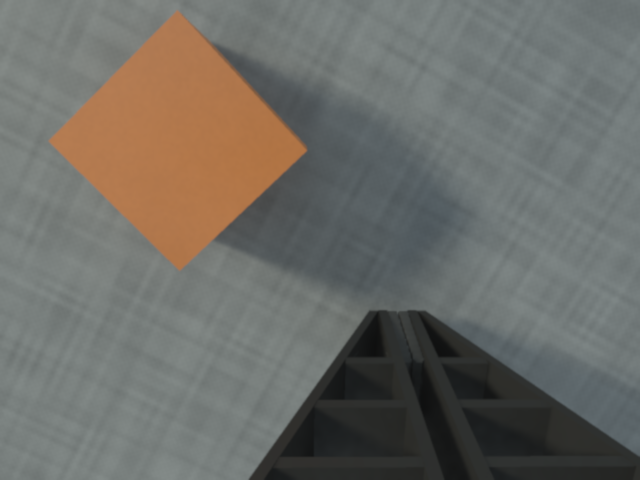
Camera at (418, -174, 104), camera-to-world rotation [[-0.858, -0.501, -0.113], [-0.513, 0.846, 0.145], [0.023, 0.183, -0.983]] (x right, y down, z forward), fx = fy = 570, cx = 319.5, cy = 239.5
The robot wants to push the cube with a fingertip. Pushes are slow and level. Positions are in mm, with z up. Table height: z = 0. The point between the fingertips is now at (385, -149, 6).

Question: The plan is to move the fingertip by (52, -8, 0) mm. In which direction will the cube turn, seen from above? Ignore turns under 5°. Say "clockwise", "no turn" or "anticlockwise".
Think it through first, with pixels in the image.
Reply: The push goes from (394, 346) to (162, 164).
In the image, it goes mostly left.
The center of mass is at (195, 144). Projected to the push's height, it's at (203, 143).
The push's line passes below the center of mass.
Pushing left, below the center of mass, turns it clockwise.
Answer: clockwise
